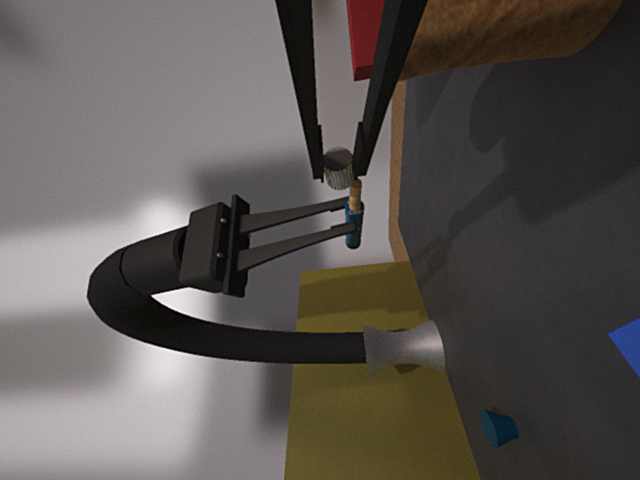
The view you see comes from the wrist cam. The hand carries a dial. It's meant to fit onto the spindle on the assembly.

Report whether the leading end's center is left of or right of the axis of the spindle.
Left
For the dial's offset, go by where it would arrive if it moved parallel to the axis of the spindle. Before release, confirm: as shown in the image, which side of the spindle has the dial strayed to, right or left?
Left
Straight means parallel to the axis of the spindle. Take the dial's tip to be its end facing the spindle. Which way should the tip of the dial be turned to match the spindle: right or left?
Left
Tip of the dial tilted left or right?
Right
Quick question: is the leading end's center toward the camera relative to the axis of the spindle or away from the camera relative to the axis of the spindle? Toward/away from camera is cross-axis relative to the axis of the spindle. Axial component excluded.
Away
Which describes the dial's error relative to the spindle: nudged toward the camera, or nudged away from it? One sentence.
It's nudged away from the camera.
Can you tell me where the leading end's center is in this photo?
[340, 178]
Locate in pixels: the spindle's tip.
[355, 183]
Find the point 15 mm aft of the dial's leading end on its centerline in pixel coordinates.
[337, 163]
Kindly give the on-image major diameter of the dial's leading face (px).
27 px
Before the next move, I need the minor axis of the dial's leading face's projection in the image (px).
21 px
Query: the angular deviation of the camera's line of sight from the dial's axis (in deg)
37.7°
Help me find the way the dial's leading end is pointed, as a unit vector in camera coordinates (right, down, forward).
[0.17, 0.39, 0.91]
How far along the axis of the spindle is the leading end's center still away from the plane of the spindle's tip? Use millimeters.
1.3 mm
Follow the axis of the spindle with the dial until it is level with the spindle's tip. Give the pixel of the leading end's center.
[340, 179]
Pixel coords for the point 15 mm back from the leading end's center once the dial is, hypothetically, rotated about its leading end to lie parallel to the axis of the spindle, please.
[340, 163]
